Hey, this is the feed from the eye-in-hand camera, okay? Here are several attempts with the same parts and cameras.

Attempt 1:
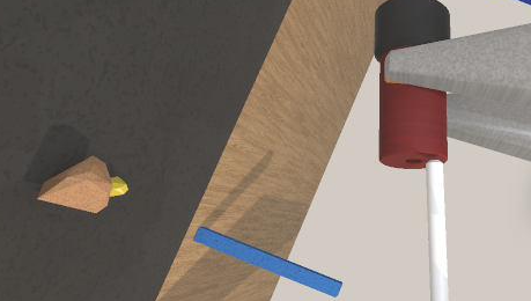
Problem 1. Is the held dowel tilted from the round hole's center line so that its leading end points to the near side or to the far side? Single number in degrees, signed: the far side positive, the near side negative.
-2

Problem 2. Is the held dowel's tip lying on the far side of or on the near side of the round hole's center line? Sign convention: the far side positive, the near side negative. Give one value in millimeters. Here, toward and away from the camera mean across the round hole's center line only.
-4.9

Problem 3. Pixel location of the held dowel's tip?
(434, 160)

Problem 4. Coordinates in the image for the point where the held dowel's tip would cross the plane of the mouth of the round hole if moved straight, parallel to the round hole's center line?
(434, 156)

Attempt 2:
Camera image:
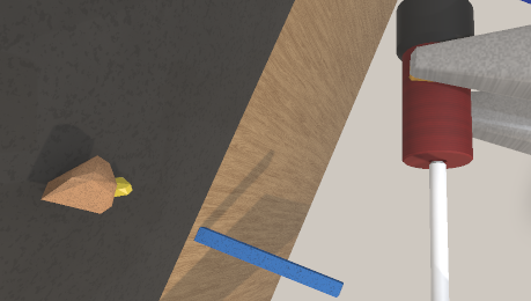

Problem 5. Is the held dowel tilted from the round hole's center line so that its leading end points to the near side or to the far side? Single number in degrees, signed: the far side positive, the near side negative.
0

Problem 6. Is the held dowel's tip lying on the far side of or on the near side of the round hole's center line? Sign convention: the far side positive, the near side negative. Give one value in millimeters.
0.0

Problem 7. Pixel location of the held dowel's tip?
(437, 162)

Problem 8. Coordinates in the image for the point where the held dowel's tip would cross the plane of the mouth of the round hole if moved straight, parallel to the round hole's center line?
(437, 161)

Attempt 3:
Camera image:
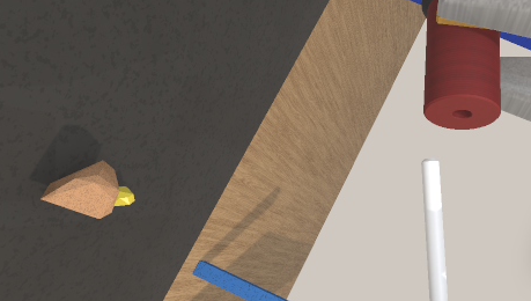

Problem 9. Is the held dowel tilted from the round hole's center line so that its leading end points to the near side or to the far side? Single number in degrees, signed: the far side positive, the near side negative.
-14

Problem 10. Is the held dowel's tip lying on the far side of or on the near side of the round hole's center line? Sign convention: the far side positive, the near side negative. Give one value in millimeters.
6.2

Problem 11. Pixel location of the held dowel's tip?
(429, 158)

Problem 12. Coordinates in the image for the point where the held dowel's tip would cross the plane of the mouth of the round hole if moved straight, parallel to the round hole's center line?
(431, 125)

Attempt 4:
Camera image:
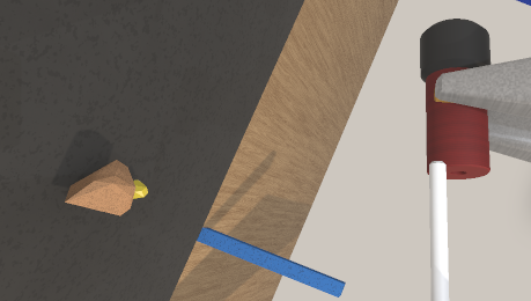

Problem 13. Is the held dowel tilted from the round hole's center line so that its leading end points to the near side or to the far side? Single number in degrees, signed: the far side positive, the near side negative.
0

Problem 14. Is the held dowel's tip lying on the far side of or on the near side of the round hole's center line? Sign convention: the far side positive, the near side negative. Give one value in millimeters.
-14.6

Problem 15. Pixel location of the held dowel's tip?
(437, 162)

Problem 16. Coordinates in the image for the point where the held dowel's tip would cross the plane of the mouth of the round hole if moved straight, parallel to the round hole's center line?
(437, 160)

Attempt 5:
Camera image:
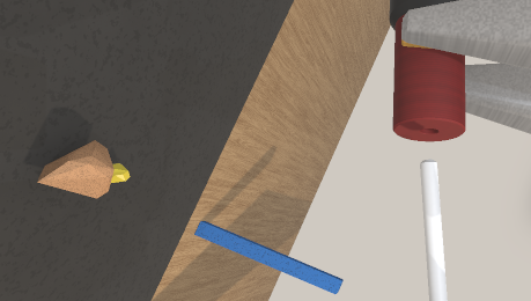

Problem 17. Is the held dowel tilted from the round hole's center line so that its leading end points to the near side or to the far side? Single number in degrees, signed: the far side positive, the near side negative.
-4

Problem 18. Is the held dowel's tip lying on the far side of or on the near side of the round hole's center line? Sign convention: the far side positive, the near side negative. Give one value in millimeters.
1.8

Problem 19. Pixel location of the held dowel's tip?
(428, 160)

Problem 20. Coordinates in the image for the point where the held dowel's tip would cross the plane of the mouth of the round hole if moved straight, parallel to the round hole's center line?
(428, 133)

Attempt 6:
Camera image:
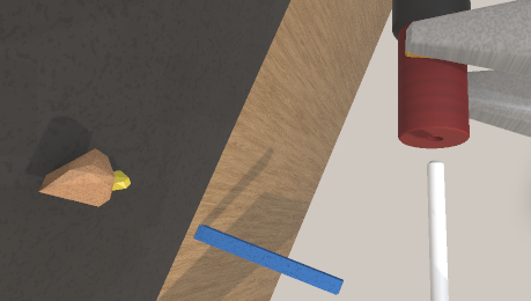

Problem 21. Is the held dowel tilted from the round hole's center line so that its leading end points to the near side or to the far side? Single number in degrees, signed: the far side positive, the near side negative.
-1

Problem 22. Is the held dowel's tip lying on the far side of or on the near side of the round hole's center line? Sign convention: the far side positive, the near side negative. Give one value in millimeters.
1.0

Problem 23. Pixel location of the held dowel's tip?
(435, 161)

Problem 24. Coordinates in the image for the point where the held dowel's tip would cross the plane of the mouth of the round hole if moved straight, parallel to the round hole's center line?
(434, 140)

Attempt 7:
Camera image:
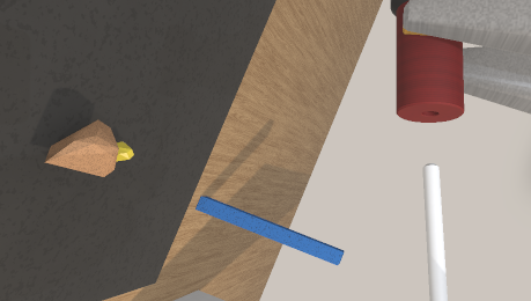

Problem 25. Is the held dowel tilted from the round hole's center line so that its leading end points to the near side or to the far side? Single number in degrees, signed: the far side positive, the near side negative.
8

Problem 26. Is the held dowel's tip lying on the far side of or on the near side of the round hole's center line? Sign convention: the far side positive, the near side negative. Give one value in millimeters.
0.1

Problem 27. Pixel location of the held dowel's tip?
(430, 164)

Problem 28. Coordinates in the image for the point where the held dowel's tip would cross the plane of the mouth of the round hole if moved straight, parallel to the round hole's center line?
(430, 114)

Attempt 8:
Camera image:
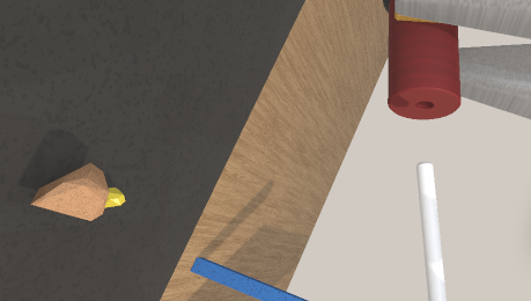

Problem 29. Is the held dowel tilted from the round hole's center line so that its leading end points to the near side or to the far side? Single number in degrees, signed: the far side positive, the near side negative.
-4

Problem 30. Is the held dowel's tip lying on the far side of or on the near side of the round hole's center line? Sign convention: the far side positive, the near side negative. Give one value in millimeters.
7.0

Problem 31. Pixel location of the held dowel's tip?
(424, 162)

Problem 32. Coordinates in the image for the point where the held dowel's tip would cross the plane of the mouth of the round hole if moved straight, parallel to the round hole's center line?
(423, 117)
